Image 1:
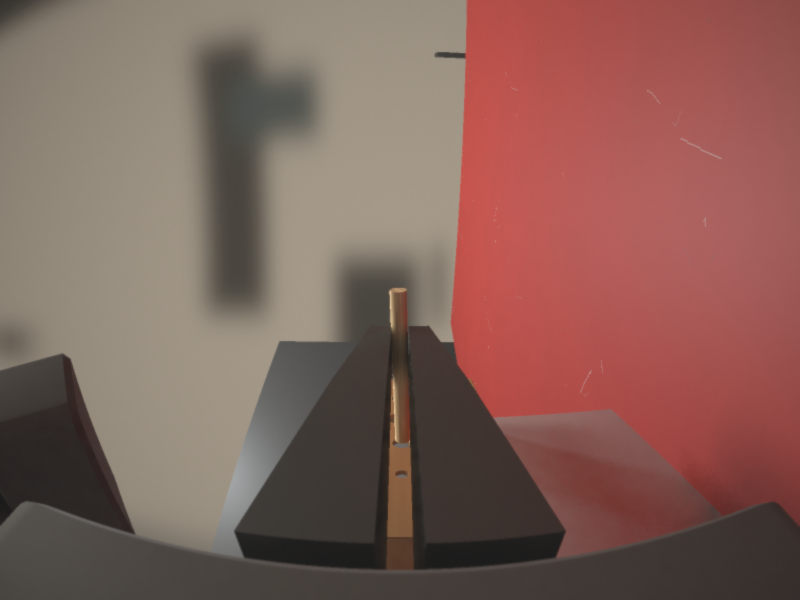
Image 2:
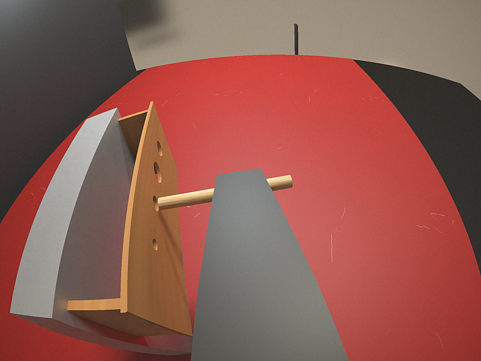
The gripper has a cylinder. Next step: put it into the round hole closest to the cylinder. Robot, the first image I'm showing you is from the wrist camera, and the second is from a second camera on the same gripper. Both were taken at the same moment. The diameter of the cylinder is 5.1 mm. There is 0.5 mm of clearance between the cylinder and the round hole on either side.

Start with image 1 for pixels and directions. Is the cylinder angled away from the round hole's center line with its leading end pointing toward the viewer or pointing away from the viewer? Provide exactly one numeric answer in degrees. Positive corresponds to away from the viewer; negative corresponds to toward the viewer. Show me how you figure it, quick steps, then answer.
If it were straight, the cylinder would be seen about 60° from end-on
It's seen about 54° from end-on
Its back end leans 60 - 54 = 6° toward the viewer, so its leading end points away from the viewer
Final answer: 6

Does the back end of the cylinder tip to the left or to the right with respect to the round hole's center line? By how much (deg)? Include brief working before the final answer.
Leading end at (402, 439)
50 mm back along its center line: (398, 300)
If it were straight, that would be at (402, 296)
The difference has a component of 4.3 px to the left
At about 3.29 px/mm, that's 4.3 / 3.29 = 1.3 mm
Its back end leans asin(1.3 / 50) = 1° that way, so its leading end points to the right
Final answer: 1° left

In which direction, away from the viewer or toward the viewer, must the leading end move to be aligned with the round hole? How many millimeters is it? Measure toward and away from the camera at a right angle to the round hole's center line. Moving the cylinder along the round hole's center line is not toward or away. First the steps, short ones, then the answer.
Image 1: leading end at (402, 439), round hole at (401, 443)
Image 2: leading end at (160, 203), round hole at (155, 203)
Let g be the gap along the axis, d the offset away from image 1's camera, and s the offset to the right in image 1
s ≈ 0.3 mm
In image 1 it looks 1.4 mm out along the axis: 0.86 g + 0.5 d = 1.4
In image 2 it looks 0.6 mm across the axis (down is positive): -0.72 d + 0.7 s = 0.6
Solving: g = 1.9 mm, d = -0.5 mm
Final answer: 0.5 mm away

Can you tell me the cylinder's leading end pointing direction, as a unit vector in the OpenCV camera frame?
[0.03, 0.96, 0.28]

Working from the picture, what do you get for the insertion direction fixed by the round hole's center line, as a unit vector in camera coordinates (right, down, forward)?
[0.00, 0.98, 0.18]

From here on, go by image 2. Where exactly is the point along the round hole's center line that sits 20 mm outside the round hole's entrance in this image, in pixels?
(202, 192)

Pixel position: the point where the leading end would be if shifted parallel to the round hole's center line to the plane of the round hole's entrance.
(156, 204)

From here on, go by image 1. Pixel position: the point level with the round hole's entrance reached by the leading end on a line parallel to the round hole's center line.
(402, 443)
